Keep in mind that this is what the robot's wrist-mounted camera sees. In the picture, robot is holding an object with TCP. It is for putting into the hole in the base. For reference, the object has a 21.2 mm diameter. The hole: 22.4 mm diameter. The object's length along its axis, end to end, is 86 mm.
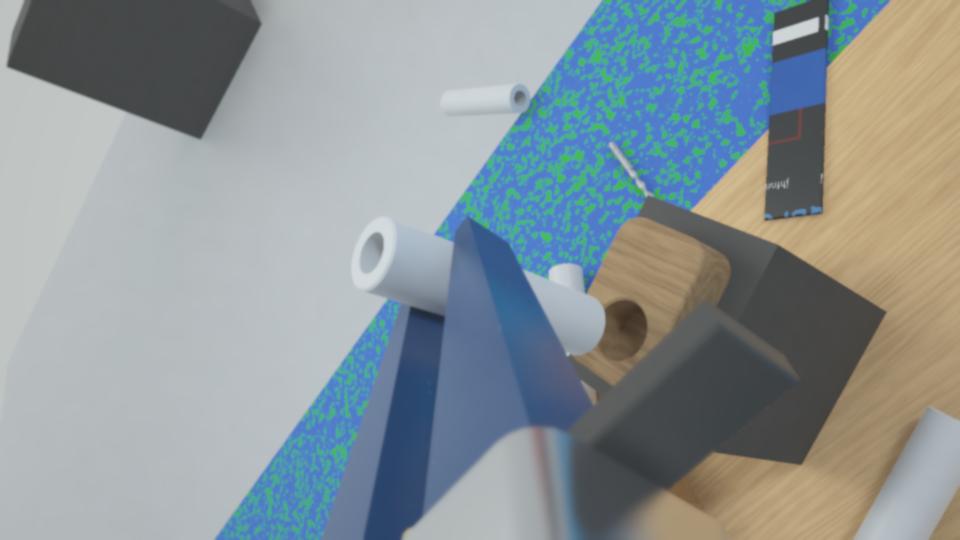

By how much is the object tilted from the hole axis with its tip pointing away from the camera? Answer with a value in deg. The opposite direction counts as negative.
-3
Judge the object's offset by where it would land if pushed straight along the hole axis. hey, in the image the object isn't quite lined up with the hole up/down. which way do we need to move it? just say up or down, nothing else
up
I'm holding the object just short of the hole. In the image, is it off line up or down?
down
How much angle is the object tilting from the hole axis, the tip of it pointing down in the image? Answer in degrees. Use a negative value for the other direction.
1
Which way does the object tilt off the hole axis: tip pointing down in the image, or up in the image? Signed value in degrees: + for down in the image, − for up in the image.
1
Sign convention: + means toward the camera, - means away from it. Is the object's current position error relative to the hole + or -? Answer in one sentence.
The error is -.
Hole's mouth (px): (619, 329)
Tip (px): (580, 325)
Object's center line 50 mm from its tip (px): (472, 287)
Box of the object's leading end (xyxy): [558, 295, 605, 355]
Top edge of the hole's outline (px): (628, 299)
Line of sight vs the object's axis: 43 degrees
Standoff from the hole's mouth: 17.5 mm
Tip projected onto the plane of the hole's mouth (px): (611, 334)
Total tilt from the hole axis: 3 degrees
